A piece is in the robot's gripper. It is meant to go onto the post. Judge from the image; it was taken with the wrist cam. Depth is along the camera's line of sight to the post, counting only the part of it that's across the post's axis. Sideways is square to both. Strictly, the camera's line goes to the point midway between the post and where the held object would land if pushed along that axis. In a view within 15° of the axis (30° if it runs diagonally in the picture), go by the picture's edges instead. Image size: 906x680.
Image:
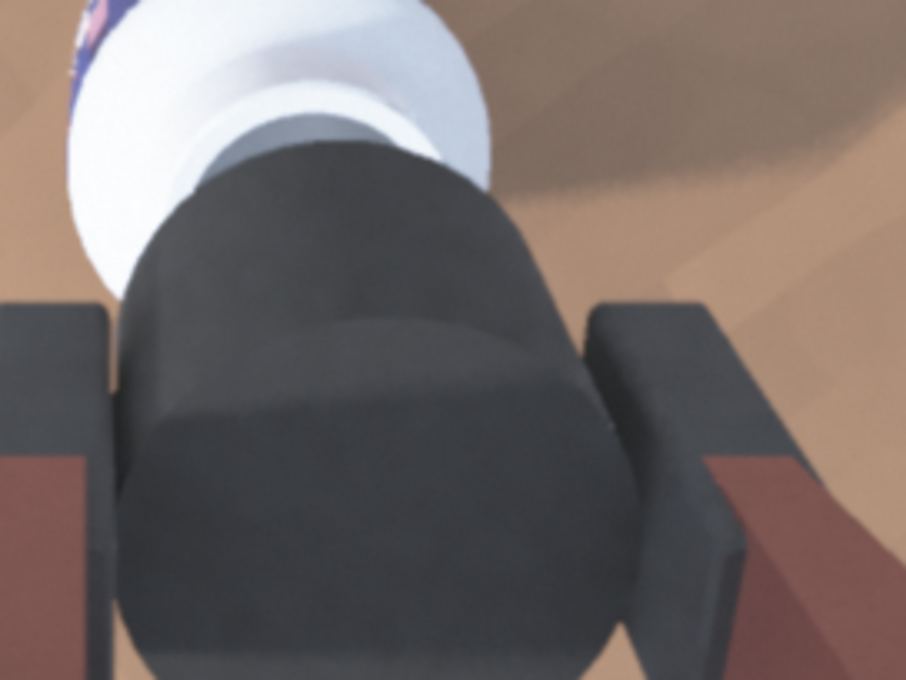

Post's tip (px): [309, 238]
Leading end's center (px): [330, 342]
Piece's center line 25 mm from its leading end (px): [366, 518]
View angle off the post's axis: 16°
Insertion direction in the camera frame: [0.00, -0.34, 0.94]
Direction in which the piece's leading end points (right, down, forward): [0.02, -0.46, 0.89]
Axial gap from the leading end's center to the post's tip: 29.9 mm
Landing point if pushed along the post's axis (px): [289, 237]
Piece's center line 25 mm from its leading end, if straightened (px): [378, 468]
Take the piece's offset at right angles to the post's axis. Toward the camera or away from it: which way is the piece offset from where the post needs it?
Toward
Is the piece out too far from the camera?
No
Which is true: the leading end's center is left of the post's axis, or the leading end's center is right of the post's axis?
Left
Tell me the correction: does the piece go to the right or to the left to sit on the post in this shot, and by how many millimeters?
To the right, 1.5 millimeters
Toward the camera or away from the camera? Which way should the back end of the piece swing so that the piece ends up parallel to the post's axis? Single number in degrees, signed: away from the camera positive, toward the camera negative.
-7
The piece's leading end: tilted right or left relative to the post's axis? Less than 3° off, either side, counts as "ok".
Right
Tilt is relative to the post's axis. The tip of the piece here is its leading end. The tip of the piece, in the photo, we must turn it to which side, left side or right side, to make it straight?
left
